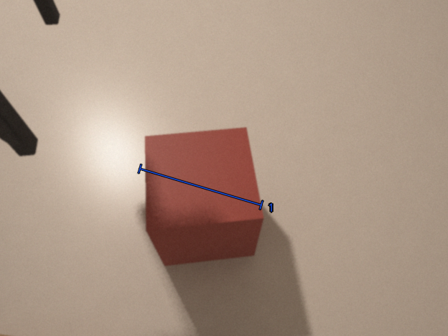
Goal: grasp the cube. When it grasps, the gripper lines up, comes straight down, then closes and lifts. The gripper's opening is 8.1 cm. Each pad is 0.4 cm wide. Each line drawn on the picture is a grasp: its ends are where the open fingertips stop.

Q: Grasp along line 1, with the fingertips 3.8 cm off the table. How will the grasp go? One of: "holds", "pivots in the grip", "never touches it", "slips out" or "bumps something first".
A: holds
